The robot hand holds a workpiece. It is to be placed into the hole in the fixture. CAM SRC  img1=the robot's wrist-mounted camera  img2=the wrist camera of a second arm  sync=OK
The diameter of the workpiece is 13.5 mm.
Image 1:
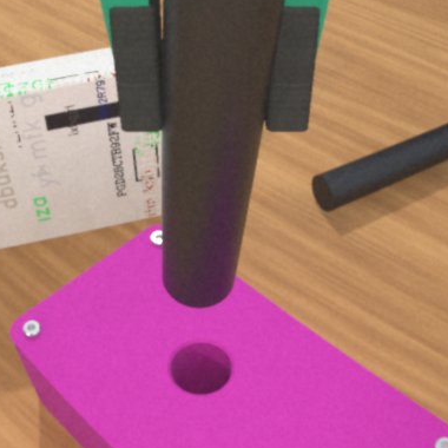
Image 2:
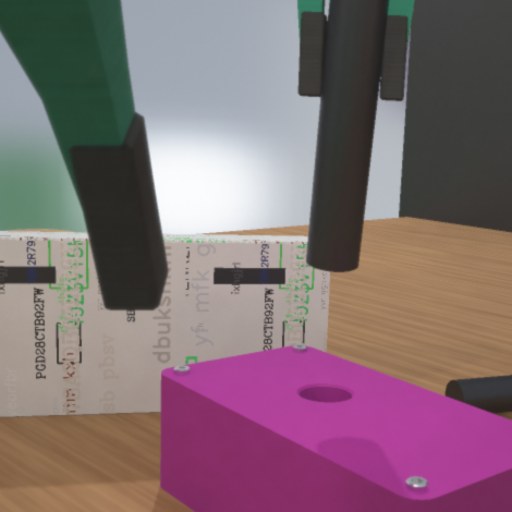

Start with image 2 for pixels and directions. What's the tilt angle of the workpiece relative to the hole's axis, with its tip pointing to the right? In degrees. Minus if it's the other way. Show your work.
Tip at (332, 262)
50 mm back along its center line: (353, 60)
If it were straight, that would be at (342, 58)
The difference has a component of 10.8 px to the right
At about 4.23 px/mm, that's 10.8 / 4.23 = 2.6 mm
Its upper end leans asin(2.6 / 50) = 3° that way, so its tip points to the left
So: -3
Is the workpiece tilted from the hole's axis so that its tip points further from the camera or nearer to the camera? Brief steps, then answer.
If it were straight, the workpiece would be seen about 80° from end-on
It's seen about 71° from end-on
Its upper end leans 80 - 71 = 9° nearer to the camera, so its tip points further from the camera
So: Further
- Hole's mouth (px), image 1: (201, 366)
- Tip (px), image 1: (198, 275)
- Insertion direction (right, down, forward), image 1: [0.00, 0.79, 0.62]
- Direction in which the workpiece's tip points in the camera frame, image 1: [-0.06, 0.68, 0.73]
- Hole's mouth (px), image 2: (325, 392)
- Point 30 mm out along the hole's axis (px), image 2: (331, 280)
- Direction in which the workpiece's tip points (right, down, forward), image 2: [-0.10, 0.93, 0.35]
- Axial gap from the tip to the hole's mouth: 34.5 mm
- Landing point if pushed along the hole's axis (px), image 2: (325, 392)
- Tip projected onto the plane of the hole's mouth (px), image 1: (201, 366)
